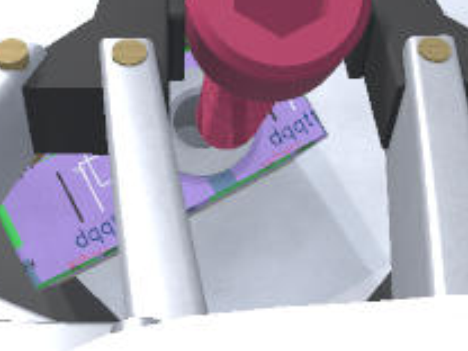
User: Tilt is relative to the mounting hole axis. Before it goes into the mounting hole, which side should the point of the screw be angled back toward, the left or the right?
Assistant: It should be angled back toward the left.
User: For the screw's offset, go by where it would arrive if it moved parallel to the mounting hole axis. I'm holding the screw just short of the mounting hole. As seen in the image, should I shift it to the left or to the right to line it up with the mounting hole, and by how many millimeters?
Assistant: To the left, 3.7 mm
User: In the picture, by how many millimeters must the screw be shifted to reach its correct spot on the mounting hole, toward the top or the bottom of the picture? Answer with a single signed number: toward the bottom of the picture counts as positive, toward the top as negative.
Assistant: -6.3 mm
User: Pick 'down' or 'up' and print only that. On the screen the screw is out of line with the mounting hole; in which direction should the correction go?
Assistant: up
